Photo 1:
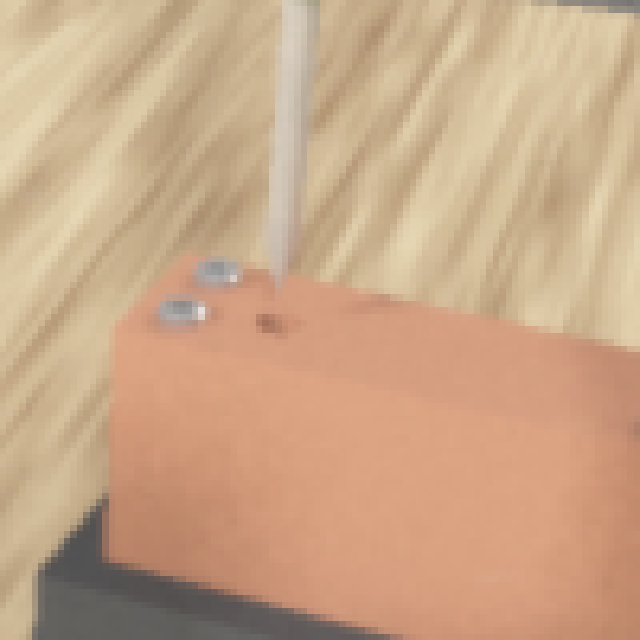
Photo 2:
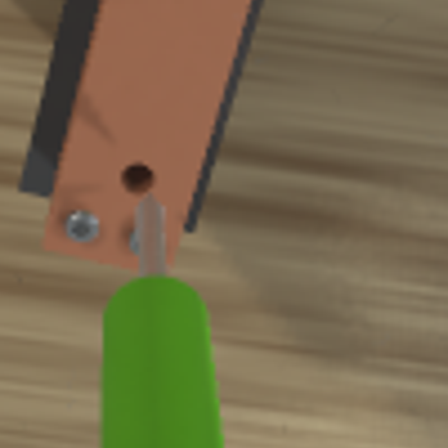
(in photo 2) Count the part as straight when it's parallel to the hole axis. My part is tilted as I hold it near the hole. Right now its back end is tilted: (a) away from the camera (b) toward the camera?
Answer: b

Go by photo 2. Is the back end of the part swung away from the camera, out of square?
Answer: No

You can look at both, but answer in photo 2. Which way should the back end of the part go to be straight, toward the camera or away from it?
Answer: Away from the camera, by 2°.

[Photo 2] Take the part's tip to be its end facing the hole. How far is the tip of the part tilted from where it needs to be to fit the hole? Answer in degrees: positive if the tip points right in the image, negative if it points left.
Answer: -3°

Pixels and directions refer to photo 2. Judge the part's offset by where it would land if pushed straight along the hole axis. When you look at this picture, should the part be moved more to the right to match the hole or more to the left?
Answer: left

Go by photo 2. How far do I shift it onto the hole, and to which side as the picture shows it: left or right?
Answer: 2 mm to the left

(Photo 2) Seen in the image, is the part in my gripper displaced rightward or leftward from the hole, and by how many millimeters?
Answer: Rightward, 2 mm
